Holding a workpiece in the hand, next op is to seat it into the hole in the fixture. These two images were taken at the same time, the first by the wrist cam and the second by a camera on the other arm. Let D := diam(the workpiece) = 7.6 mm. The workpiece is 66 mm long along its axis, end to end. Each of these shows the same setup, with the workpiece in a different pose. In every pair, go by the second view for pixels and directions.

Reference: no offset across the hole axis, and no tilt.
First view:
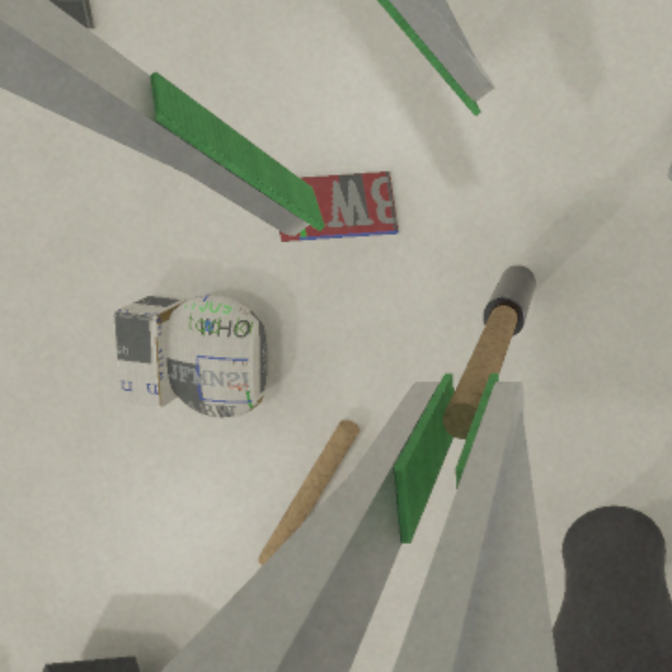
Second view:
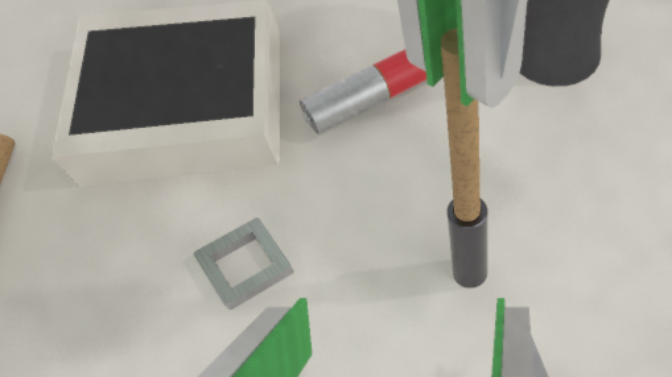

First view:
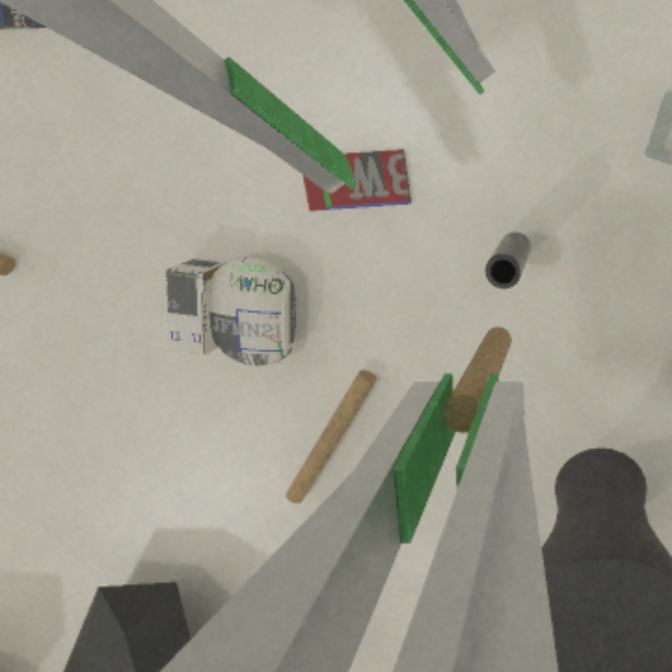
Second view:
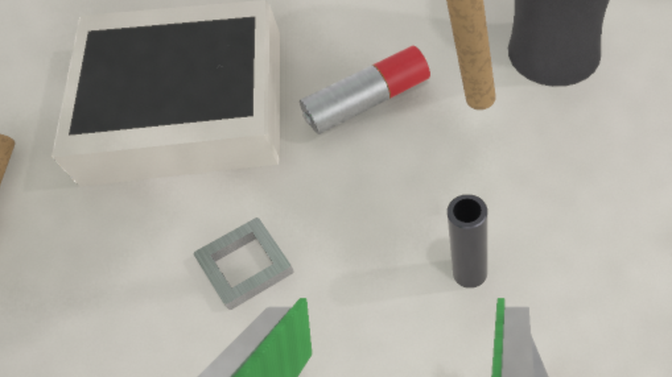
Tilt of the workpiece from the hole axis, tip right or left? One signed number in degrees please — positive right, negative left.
+5

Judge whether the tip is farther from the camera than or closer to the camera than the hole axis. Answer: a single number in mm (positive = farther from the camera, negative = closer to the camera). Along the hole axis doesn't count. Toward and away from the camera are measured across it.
+10.2
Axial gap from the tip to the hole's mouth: 37.1 mm
